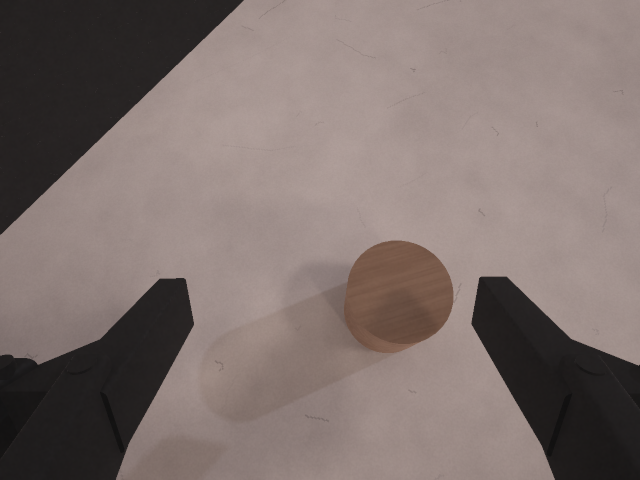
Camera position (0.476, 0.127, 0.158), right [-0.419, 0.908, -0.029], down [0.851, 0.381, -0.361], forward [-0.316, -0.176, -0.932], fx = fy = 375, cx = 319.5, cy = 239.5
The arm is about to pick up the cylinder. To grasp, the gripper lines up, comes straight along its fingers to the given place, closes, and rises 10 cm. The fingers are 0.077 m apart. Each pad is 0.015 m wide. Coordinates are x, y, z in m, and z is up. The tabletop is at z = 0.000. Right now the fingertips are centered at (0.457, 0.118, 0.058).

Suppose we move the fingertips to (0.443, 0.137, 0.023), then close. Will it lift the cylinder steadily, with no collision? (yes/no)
yes

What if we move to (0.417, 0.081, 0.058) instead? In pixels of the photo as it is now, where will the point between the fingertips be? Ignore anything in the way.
(277, 141)
